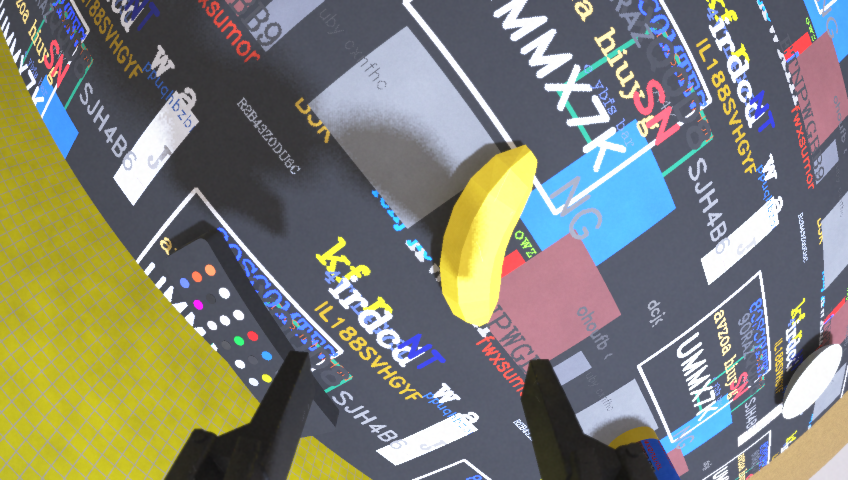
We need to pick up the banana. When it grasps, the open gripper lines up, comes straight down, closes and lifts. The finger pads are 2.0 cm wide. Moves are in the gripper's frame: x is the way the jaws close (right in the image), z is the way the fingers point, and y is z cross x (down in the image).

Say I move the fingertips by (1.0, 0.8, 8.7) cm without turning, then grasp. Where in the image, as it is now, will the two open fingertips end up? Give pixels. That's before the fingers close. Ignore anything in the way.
(370, 283) and (507, 287)

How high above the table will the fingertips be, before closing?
0.5 cm

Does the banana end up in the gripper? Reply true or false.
true
